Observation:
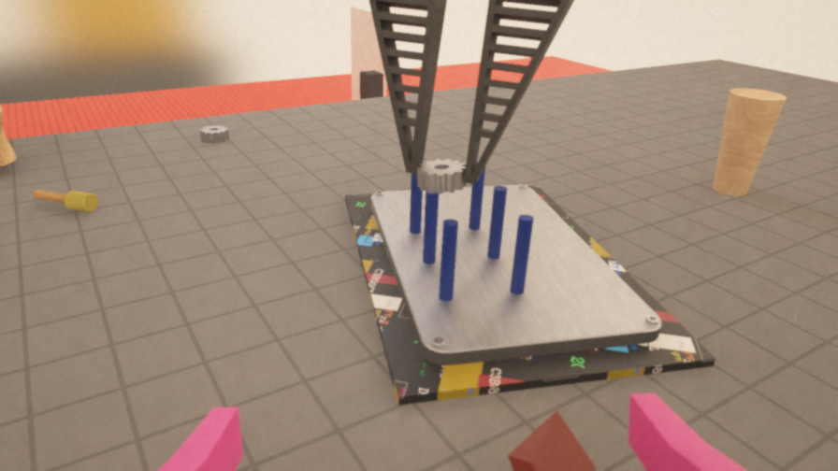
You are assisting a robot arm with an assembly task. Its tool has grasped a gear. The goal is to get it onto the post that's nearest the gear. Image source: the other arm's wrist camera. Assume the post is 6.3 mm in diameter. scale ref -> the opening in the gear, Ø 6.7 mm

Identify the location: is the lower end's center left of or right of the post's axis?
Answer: Right

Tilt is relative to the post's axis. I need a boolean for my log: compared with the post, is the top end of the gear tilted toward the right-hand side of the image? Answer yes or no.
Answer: no

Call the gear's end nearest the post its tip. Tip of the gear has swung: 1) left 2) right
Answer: 2

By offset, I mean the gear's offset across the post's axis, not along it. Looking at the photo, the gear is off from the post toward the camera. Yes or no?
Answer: Yes

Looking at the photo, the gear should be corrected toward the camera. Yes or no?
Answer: No
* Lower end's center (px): (442, 185)
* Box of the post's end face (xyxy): [425, 189, 439, 194]
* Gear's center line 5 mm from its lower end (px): (442, 174)
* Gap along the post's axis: 5.4 mm
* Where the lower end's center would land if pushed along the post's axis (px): (441, 196)
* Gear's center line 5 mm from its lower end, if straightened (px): (442, 174)
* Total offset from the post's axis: 6.6 mm
